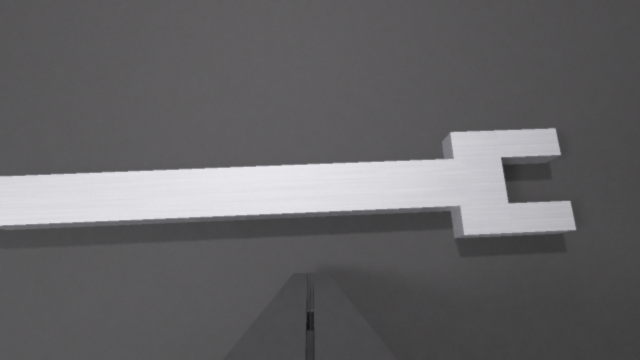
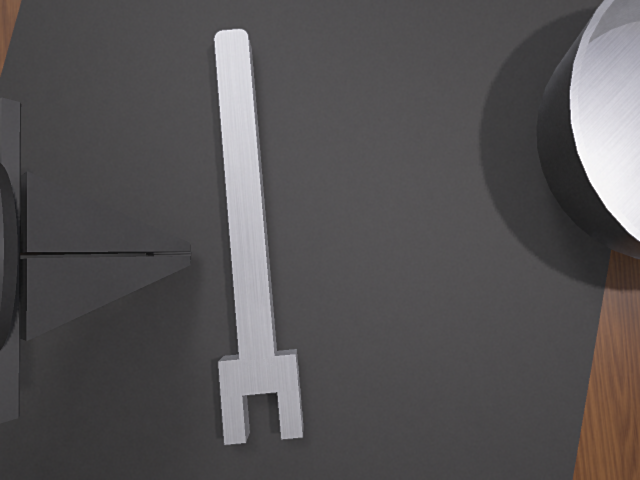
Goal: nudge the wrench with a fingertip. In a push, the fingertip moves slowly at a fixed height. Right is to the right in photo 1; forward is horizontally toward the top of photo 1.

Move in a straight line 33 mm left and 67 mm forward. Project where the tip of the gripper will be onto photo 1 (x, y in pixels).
[227, 107]

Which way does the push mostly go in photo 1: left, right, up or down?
up

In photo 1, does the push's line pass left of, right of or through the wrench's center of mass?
Left of it

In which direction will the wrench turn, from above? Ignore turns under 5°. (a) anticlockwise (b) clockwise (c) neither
b
